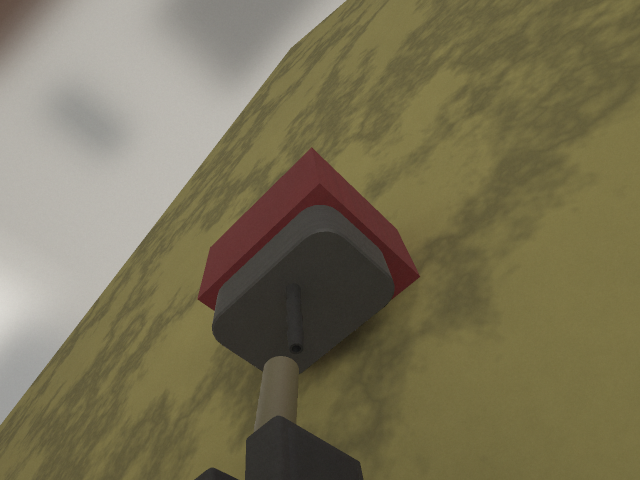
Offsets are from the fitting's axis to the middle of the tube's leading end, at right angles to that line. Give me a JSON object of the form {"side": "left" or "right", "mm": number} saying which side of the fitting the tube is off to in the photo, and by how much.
{"side": "left", "mm": 3.4}

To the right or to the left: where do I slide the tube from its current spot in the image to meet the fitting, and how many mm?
To the right, 3.4 mm

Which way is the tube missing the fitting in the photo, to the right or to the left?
It's missing it to the left.

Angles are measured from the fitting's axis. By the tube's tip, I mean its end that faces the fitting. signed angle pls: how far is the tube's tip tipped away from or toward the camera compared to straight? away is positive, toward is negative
+5°

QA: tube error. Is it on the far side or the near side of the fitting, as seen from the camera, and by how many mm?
Far side, 1.3 mm

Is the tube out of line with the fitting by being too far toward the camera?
No

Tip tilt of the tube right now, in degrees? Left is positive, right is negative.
-4°

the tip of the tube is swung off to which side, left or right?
right
